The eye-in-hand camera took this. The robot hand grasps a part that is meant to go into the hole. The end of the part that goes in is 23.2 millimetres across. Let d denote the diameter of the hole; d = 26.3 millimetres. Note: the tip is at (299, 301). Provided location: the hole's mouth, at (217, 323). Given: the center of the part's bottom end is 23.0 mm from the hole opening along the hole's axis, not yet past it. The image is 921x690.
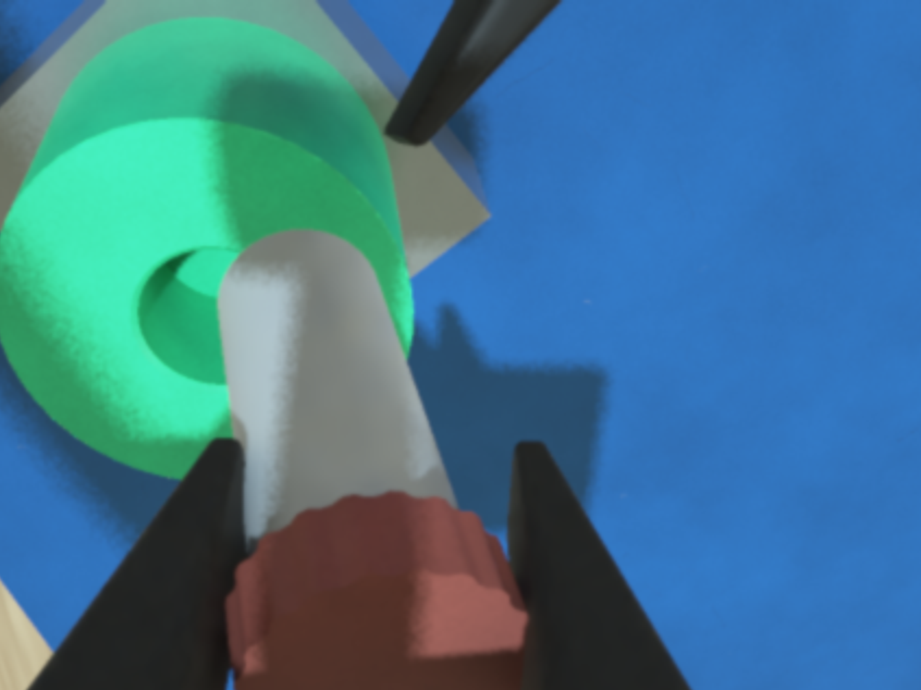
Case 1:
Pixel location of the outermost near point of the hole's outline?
(219, 252)

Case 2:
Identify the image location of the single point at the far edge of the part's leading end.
(294, 362)

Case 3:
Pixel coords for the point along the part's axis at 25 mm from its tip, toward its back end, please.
(322, 400)

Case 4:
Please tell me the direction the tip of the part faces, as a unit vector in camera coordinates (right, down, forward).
[-0.22, -0.65, 0.73]

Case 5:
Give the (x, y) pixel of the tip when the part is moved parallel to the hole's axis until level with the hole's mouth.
(299, 229)

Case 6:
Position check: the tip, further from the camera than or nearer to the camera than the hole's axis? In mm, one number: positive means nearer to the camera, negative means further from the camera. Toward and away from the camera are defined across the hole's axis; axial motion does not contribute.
18.5

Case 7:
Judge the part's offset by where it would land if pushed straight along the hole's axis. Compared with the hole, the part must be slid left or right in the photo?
Left

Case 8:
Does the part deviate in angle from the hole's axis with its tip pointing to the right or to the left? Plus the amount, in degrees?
6° left

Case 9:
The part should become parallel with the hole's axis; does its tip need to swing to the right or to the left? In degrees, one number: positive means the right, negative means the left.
6
